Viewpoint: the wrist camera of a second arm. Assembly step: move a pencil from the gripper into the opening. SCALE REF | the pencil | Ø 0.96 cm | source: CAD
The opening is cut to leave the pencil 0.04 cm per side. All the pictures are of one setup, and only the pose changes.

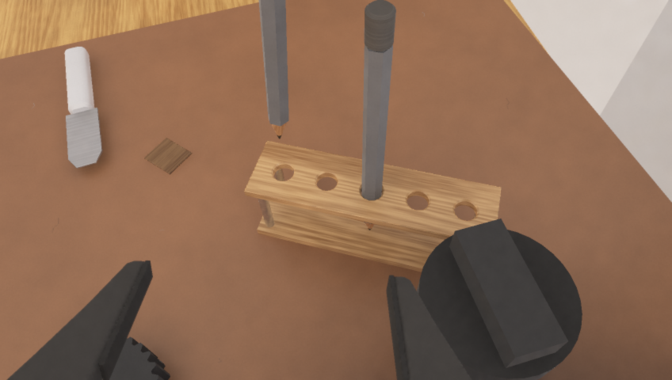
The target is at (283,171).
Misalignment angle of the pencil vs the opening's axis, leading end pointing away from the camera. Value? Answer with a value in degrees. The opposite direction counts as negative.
1.8
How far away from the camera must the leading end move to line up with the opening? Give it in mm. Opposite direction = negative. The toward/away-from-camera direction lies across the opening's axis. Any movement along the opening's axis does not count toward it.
-4
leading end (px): (279,138)
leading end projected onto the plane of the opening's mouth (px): (284,164)
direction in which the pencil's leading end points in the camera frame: [-0.06, 0.55, 0.84]

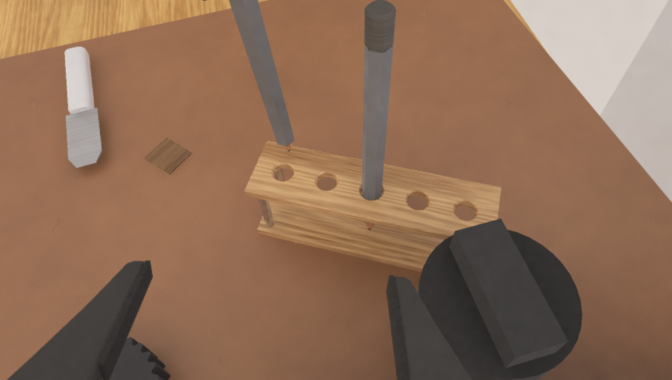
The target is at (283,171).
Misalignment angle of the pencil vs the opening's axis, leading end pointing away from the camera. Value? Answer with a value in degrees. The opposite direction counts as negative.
11.9
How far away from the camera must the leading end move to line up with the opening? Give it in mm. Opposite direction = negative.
-11
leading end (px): (288,150)
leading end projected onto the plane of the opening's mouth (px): (289,151)
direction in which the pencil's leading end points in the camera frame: [0.04, 0.37, 0.93]

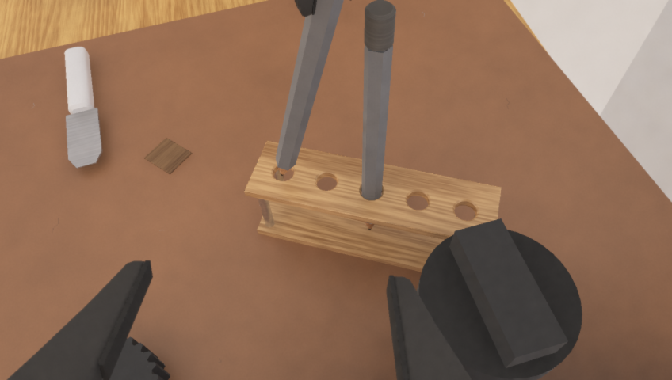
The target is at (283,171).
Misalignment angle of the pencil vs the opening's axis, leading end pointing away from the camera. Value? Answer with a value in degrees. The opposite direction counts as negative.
11.1
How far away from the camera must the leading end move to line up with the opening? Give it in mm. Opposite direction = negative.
3
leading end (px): (282,175)
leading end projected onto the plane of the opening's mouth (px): (282,176)
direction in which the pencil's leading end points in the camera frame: [-0.21, 0.42, 0.88]

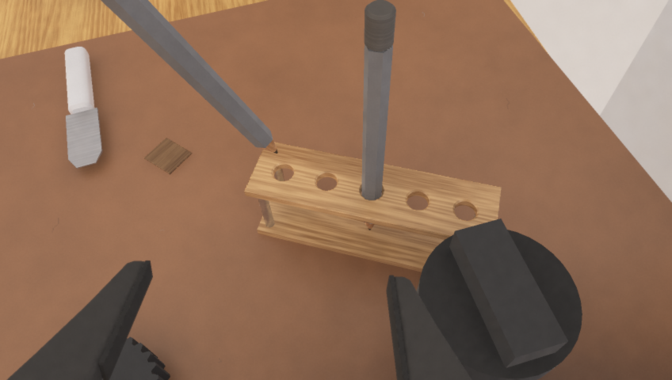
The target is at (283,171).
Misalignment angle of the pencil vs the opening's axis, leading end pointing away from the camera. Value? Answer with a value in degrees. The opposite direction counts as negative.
6.4
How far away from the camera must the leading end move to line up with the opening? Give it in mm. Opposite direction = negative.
1
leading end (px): (277,152)
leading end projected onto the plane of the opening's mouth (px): (281,174)
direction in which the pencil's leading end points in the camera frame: [0.33, 0.37, 0.87]

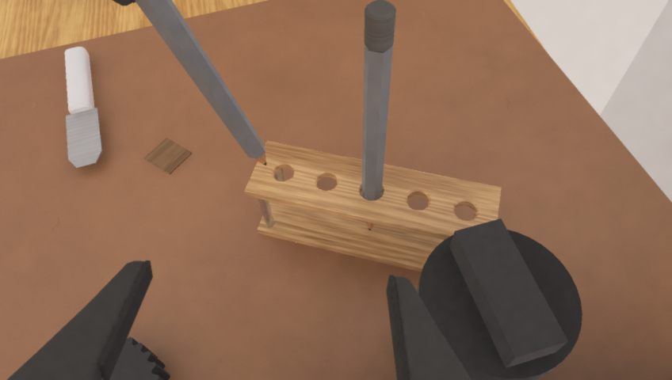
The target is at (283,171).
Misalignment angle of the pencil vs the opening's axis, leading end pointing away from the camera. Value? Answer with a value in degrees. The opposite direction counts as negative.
4.9
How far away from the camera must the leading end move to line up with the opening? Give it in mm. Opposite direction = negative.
-6
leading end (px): (265,164)
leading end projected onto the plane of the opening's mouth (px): (265,164)
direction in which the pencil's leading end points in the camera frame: [0.20, 0.43, 0.88]
